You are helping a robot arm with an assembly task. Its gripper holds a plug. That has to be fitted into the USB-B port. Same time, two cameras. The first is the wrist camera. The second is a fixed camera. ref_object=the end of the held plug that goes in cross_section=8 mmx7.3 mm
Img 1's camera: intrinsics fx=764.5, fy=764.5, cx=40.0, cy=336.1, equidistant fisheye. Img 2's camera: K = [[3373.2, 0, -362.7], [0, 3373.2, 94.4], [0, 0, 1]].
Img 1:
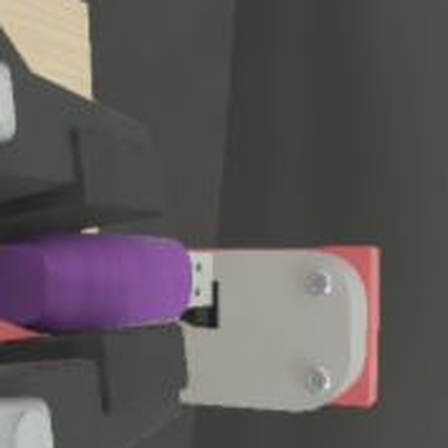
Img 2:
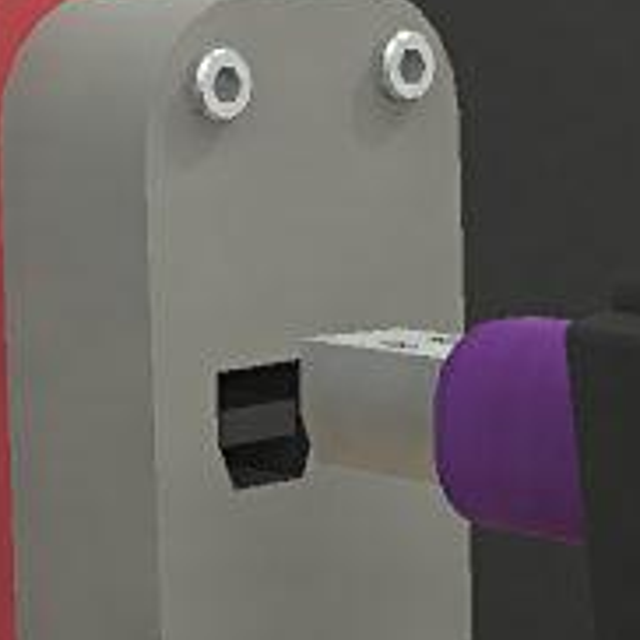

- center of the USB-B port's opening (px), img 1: (199, 304)
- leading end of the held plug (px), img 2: (348, 395)
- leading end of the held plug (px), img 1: (191, 278)

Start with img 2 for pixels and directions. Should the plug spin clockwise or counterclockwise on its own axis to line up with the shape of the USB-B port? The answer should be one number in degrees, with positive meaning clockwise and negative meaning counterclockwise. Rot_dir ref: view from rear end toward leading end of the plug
-2
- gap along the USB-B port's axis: 12 mm
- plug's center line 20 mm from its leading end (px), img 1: (131, 279)
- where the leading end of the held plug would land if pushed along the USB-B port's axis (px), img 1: (219, 277)
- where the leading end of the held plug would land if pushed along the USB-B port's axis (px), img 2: (208, 373)

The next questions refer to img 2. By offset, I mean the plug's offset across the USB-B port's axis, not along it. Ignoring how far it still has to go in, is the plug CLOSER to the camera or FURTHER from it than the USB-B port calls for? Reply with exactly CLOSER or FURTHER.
CLOSER
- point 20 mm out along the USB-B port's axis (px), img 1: (147, 310)
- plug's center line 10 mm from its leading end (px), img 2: (477, 415)
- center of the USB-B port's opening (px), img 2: (267, 424)
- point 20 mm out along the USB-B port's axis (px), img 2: (511, 466)

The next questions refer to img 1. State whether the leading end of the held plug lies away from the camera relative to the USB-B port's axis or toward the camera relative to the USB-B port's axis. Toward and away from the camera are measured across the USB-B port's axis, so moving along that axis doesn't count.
toward
